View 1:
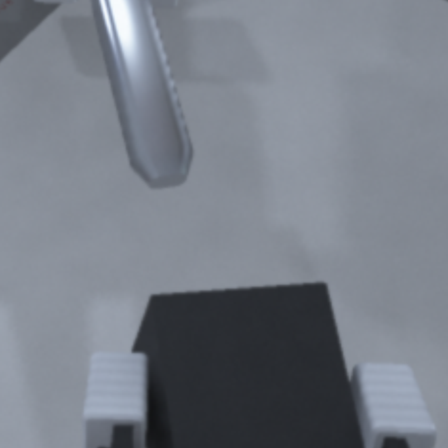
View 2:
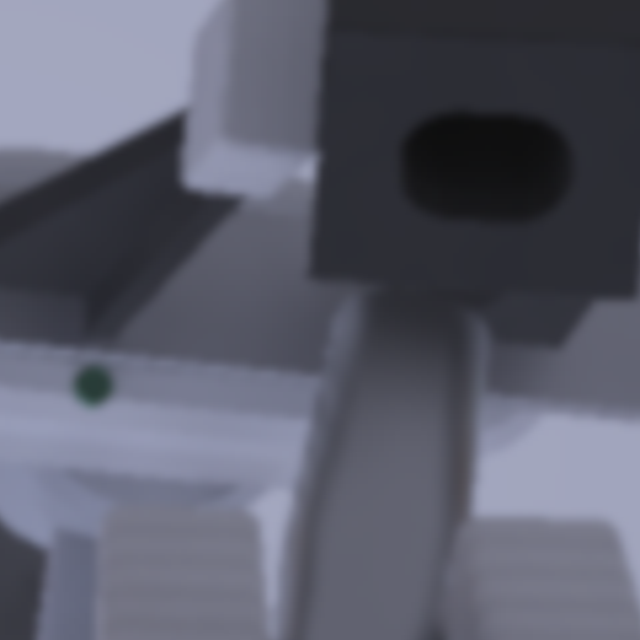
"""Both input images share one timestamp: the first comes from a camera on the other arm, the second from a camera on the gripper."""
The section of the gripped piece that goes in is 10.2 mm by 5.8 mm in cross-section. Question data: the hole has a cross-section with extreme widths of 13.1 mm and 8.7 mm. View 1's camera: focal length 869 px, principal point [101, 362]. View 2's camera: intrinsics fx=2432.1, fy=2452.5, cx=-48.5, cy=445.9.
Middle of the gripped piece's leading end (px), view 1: [167, 181]
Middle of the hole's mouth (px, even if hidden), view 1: [222, 316]
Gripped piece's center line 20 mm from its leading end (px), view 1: [140, 78]
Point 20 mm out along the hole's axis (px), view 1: [200, 199]
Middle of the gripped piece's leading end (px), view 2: [414, 312]
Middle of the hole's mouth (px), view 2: [484, 167]
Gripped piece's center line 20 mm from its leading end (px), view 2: [392, 445]
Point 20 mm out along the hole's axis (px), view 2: [492, 281]
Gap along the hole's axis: 23 mm
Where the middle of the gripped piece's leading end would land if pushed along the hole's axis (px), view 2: [413, 181]
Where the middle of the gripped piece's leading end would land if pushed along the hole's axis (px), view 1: [190, 315]
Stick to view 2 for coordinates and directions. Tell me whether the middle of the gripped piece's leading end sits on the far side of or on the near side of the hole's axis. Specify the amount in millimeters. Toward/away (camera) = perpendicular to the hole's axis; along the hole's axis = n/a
1 mm to the far side
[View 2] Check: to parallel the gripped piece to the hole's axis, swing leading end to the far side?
No
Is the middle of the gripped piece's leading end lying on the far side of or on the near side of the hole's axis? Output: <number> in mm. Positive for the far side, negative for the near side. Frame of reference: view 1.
-3
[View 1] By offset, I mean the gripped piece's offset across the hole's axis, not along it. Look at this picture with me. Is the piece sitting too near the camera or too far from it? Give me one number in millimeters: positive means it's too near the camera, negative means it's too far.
+3 mm
